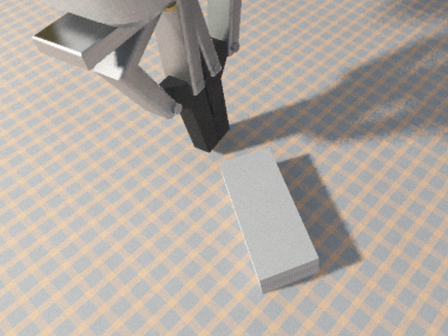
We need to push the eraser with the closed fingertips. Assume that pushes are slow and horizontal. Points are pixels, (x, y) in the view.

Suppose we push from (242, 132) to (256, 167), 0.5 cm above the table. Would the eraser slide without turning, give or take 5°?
Yes.
